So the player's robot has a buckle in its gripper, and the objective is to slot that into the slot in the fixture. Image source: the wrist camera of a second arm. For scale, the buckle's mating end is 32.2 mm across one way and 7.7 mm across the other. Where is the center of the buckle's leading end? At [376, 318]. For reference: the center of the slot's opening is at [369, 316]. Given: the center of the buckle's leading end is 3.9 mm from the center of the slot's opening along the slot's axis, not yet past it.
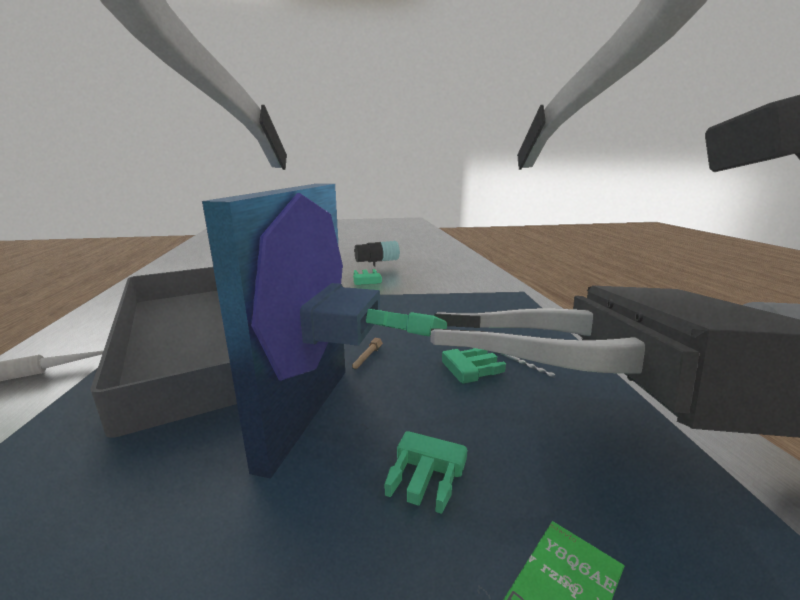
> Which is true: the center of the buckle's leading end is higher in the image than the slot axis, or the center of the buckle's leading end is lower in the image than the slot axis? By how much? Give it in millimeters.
0.8 mm lower
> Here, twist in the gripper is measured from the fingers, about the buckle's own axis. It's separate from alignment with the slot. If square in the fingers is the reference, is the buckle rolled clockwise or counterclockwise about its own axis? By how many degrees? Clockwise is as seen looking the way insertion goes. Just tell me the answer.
17° clockwise
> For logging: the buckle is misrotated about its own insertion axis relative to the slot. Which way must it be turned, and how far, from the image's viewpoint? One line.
counterclockwise 27 degrees
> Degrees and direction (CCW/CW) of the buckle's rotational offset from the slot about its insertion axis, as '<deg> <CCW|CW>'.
27 CW
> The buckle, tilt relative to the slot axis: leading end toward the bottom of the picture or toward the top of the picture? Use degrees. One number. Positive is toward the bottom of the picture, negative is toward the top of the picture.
-3
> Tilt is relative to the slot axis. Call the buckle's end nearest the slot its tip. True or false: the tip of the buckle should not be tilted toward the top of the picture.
True
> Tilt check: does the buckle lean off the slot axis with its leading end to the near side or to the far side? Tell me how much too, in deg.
7° to the far side
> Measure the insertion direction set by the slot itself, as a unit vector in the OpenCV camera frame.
[-0.97, -0.08, 0.22]
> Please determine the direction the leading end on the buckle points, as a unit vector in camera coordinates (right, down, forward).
[-0.93, -0.13, 0.34]
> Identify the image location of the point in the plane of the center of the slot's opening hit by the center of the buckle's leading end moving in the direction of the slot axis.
[370, 317]
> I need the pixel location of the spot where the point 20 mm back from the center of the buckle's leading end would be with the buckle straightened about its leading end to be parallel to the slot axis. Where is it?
[409, 321]
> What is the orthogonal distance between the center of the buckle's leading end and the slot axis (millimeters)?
1.6
